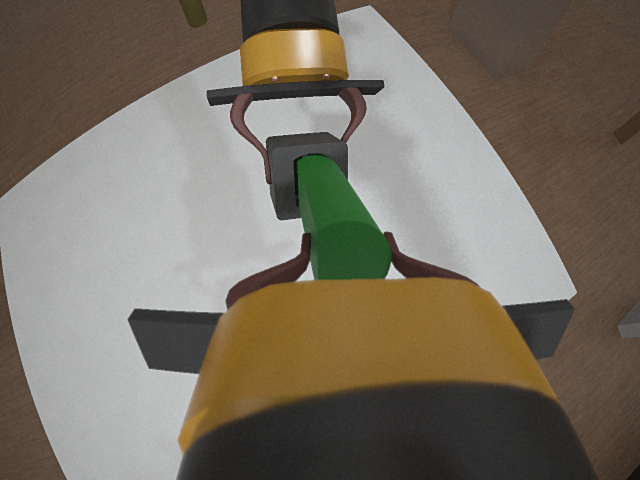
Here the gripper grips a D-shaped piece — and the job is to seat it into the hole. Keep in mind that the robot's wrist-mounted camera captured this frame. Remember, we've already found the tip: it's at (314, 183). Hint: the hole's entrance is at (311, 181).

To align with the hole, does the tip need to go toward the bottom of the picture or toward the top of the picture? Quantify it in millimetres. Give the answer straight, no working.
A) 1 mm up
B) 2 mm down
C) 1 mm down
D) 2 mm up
B

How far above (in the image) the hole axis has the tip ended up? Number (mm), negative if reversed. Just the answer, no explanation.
2

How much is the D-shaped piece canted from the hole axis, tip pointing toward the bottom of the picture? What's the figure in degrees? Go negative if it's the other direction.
-1

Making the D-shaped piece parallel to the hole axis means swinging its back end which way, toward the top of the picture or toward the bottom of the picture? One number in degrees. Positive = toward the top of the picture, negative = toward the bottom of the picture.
1

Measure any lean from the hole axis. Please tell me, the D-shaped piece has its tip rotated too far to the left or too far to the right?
Too far to the right.

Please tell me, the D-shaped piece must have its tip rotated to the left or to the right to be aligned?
To the left.
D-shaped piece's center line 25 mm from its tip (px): (319, 197)
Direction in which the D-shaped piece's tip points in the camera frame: [-0.13, -0.46, 0.88]
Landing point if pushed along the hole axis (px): (311, 179)
